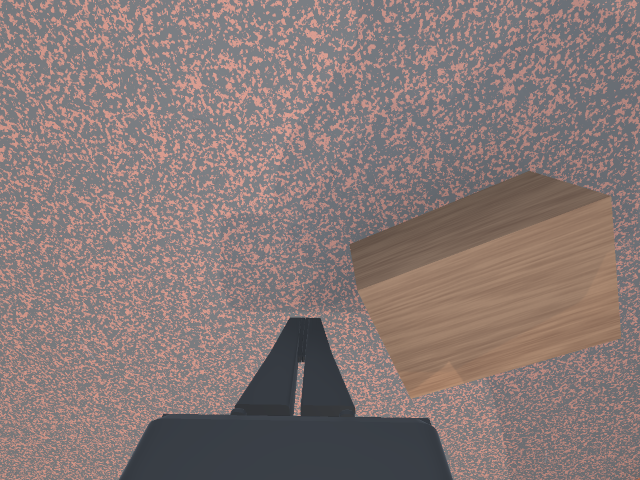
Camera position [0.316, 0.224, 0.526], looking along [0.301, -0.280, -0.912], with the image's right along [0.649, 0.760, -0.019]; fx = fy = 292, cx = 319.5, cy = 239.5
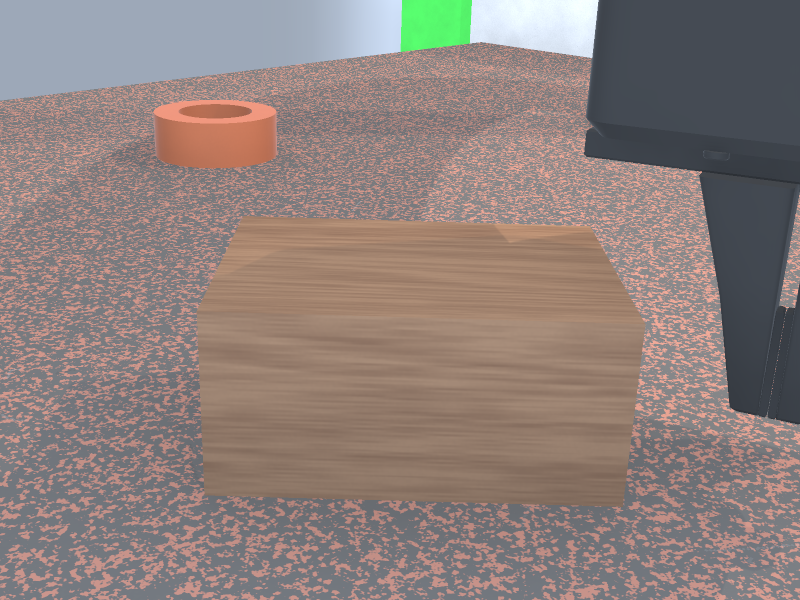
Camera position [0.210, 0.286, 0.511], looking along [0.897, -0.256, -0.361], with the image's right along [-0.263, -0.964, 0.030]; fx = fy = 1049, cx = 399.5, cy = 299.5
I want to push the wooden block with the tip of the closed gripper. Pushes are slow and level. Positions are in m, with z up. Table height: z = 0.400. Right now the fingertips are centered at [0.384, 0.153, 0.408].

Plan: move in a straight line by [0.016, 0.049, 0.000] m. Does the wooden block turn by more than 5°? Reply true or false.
false

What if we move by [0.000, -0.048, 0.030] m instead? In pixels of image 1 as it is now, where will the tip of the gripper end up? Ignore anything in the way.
[222, 416]
